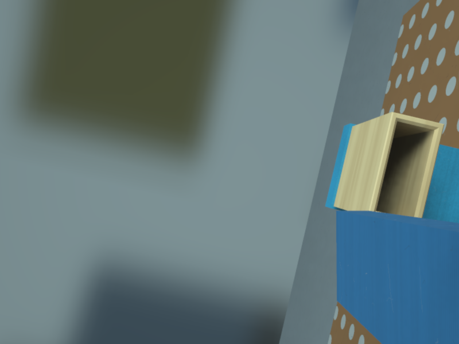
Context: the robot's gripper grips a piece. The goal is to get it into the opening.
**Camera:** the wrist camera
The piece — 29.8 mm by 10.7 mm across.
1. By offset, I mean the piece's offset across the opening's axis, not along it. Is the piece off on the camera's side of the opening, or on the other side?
the camera's side
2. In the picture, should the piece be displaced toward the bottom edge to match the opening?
No
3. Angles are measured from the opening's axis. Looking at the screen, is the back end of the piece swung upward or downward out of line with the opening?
upward
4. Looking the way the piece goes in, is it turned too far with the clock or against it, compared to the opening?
Against it
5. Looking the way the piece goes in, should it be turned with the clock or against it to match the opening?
With it
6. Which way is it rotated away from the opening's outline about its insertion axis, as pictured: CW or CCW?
CCW
